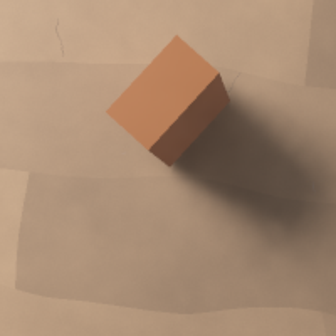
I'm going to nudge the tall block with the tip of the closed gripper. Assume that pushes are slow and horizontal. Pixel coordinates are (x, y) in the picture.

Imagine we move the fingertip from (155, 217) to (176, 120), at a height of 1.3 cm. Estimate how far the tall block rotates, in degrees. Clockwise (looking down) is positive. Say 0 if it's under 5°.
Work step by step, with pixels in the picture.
In the picture, it goes mostly up.
The center of mass is at (172, 105). Projected to the push's height, it's at (178, 113).
The push's line passes through the center of mass.
Pushing up, through the center of mass, slides it with almost no turn.
Answer: 0
